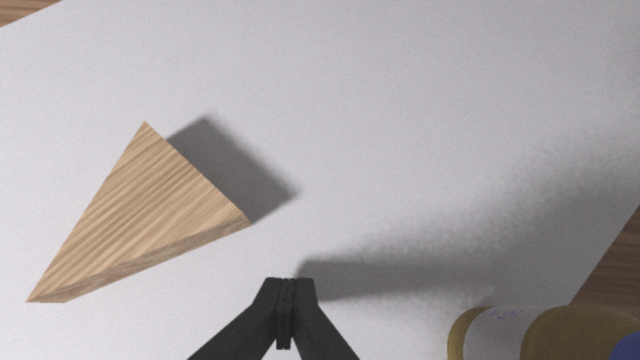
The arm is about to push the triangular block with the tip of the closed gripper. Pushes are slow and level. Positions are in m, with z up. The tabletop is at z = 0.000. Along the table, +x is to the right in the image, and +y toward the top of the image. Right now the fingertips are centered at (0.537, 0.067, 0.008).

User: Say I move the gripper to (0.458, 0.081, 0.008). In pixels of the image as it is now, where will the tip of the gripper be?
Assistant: (102, 259)

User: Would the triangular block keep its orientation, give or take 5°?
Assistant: No

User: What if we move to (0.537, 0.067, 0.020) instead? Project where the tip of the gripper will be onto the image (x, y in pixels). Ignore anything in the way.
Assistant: (286, 292)
